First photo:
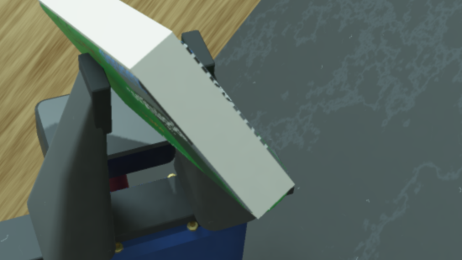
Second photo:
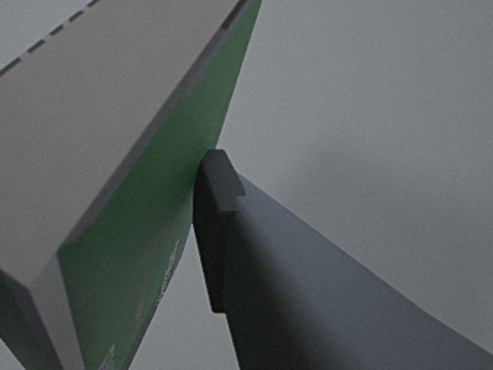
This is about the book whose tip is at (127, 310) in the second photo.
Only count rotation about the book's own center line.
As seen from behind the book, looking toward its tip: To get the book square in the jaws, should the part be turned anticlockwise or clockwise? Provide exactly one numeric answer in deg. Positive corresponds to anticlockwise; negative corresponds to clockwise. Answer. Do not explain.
+29.5

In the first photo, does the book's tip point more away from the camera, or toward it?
toward

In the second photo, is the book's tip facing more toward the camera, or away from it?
away

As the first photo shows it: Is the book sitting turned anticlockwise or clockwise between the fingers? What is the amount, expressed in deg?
anticlockwise, 29.5°

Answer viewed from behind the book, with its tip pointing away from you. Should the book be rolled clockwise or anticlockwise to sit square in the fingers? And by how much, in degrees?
anticlockwise, 29.5°
